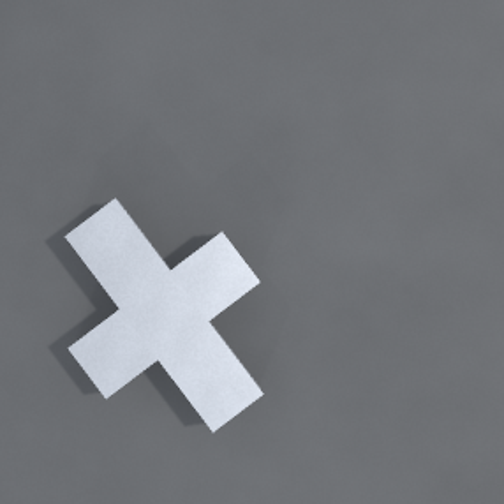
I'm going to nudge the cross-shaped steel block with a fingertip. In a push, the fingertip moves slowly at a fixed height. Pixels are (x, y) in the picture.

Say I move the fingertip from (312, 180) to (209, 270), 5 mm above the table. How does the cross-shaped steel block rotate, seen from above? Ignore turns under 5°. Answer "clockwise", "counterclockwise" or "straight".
straight
